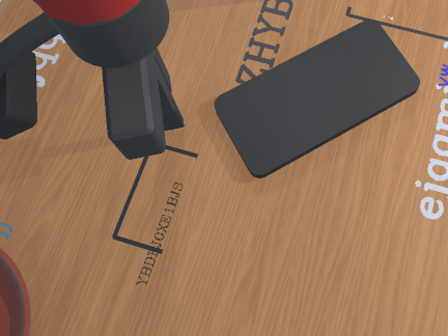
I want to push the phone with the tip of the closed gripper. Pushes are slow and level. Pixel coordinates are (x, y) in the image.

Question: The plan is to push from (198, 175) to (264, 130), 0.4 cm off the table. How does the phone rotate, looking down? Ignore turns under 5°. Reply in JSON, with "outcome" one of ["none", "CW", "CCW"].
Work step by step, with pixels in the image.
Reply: In the image, it goes mostly right.
The center of mass is at (317, 95).
The push's line passes through the center of mass.
Pushing right, through the center of mass, slides it with almost no turn.
Answer: {"outcome": "none"}
